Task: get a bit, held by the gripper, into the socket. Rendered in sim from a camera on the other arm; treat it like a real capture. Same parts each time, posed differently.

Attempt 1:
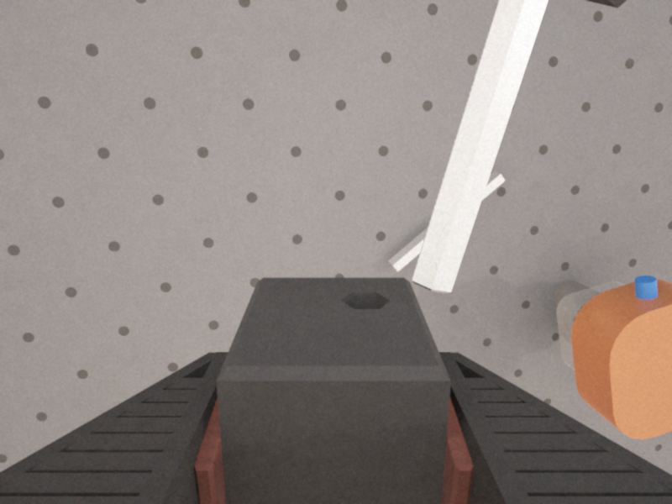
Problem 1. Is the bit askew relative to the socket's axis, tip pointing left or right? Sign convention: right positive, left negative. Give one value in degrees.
-14
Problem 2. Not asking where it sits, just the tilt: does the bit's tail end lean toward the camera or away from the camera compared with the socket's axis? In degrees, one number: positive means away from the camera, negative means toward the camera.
6

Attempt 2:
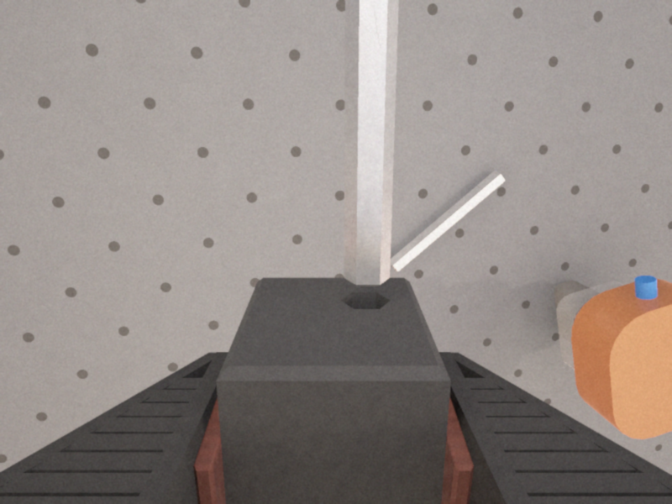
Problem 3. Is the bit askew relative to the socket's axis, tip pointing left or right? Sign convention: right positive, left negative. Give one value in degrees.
0
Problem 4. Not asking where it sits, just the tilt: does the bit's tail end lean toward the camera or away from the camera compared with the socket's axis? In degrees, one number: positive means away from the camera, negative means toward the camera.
0

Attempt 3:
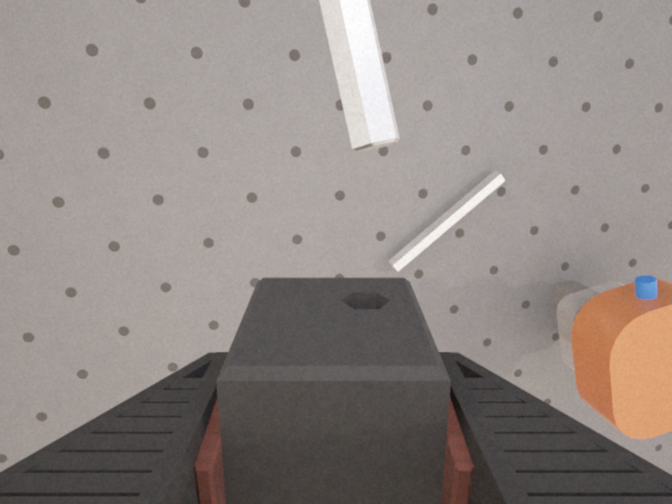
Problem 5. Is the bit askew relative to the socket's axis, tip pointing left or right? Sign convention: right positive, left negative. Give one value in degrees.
14
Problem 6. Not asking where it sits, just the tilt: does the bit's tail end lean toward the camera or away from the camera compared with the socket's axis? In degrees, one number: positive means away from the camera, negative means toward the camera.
10

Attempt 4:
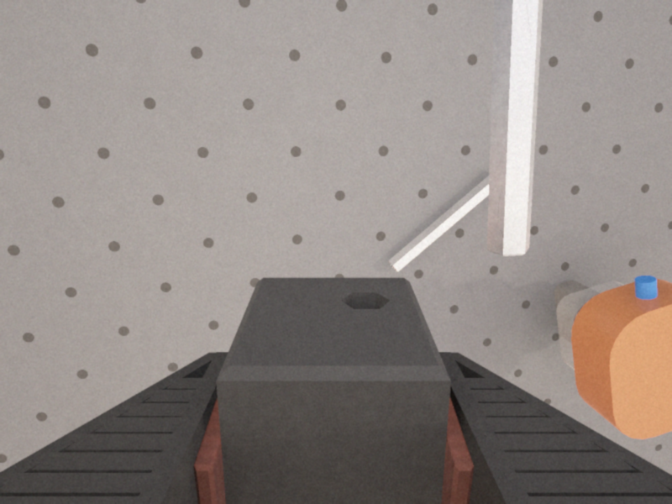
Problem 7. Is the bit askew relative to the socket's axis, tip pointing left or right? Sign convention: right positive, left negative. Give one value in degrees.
3
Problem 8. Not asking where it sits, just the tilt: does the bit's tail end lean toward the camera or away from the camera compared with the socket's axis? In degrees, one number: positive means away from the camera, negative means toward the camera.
-1

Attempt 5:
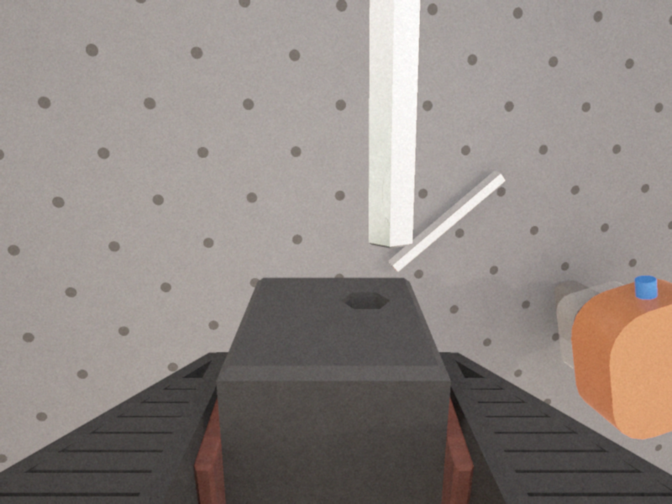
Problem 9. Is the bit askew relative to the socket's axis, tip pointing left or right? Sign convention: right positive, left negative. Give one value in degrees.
1
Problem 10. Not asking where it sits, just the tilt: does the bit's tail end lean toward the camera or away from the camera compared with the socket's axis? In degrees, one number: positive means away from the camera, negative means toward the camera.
0

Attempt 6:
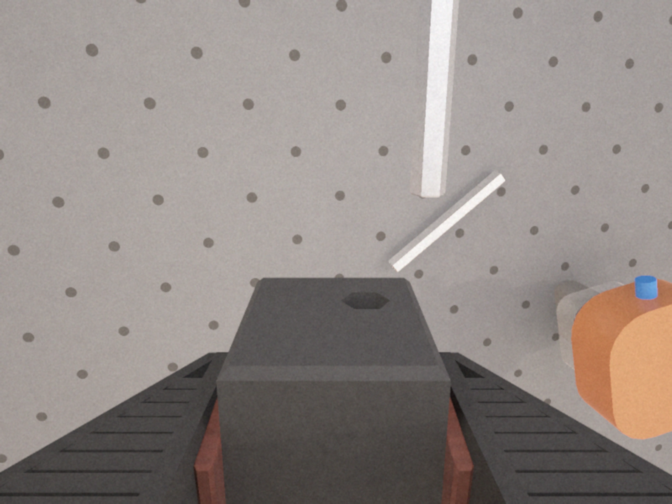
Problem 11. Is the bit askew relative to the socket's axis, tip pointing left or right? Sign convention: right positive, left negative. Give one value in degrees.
0
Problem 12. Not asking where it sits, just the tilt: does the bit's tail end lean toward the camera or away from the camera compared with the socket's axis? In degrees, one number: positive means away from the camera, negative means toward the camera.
-2

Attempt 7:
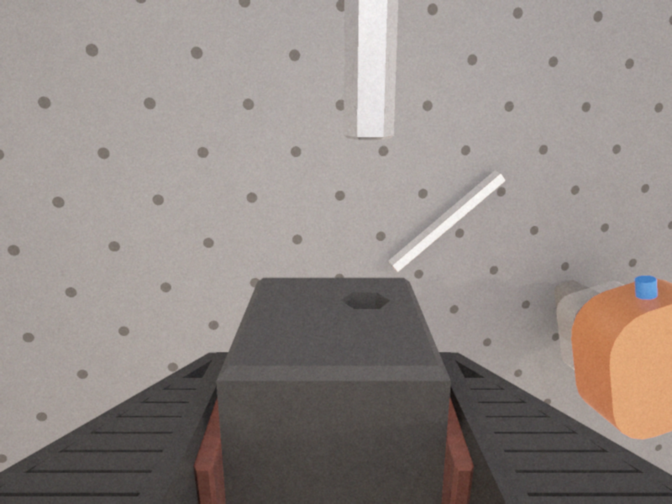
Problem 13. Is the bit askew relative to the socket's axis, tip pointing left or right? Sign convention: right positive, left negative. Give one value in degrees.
0
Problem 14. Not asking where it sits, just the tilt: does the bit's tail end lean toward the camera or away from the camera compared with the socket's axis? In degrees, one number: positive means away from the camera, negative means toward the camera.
0

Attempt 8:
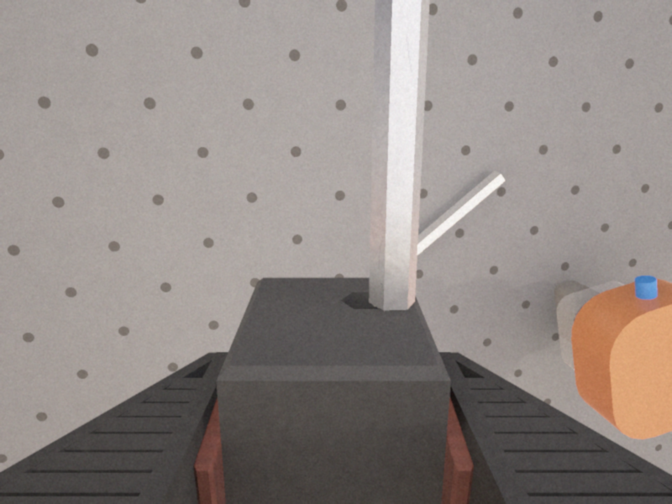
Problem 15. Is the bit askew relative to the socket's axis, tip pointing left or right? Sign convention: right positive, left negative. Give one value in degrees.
0
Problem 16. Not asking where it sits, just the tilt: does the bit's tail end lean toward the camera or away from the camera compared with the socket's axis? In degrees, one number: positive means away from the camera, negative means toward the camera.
0
